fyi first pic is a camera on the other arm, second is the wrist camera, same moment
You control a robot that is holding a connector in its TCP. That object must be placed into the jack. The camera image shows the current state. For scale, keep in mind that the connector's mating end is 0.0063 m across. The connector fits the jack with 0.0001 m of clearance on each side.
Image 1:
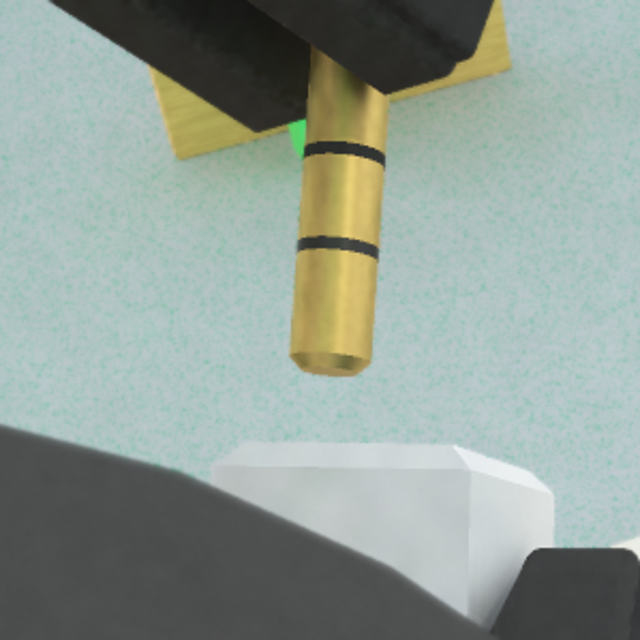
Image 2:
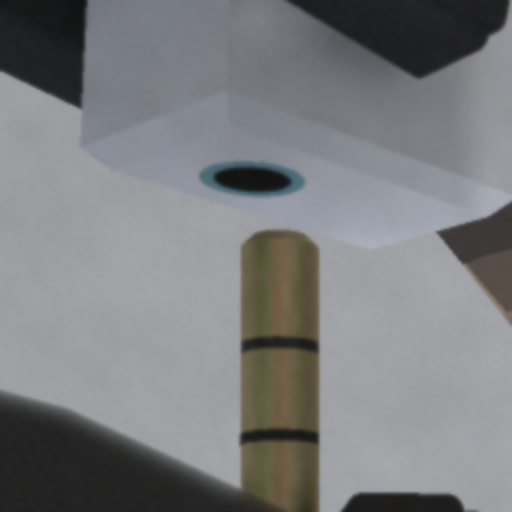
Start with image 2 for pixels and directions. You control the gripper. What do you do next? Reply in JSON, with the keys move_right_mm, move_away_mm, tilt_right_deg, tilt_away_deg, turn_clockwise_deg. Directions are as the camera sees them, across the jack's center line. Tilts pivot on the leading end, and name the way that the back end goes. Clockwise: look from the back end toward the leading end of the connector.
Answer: {"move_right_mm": -2.4, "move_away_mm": 4.2, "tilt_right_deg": -2, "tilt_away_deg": -3, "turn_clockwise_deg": 0}
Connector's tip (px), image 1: (329, 371)
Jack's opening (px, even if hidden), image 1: (389, 452)
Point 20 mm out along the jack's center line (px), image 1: (396, 198)
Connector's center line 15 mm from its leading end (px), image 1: (342, 184)
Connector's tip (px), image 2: (280, 236)
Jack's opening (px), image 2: (252, 179)
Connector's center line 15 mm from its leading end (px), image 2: (280, 415)
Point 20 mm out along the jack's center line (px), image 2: (244, 408)
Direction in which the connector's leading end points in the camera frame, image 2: [-0.02, -0.99, 0.12]
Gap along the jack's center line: 0.0062 m
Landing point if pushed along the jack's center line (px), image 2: (282, 164)
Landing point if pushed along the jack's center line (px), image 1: (327, 451)

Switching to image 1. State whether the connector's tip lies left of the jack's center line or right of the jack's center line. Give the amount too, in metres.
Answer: 0.0048 m left

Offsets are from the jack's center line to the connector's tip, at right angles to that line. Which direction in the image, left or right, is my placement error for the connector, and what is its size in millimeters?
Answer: Left, 4.8 mm
